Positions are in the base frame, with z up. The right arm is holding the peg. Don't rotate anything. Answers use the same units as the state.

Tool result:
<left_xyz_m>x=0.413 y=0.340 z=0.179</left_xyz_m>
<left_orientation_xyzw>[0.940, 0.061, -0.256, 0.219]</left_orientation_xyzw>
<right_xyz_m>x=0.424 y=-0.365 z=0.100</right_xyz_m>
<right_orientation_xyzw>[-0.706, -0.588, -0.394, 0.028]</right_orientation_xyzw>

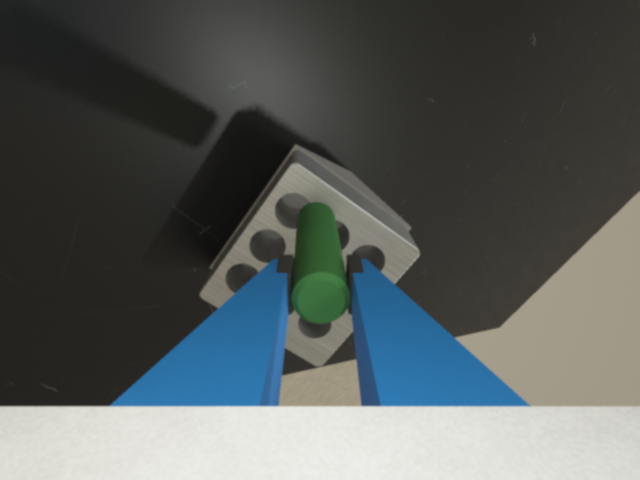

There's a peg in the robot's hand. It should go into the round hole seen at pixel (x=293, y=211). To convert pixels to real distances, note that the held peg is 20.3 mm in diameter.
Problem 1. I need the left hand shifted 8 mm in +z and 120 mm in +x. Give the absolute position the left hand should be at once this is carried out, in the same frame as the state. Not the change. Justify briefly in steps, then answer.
Now at x=0.413 y=0.340 z=0.179
Move by x=0.120 y=0.000 z=0.008
x: 0.413 + 0.120 = 0.533
y: 0.340 + 0.000 = 0.340
z: 0.179 + 0.008 = 0.187
=> x=0.533 y=0.340 z=0.187

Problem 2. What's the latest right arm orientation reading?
[-0.706, -0.588, -0.394, 0.028]
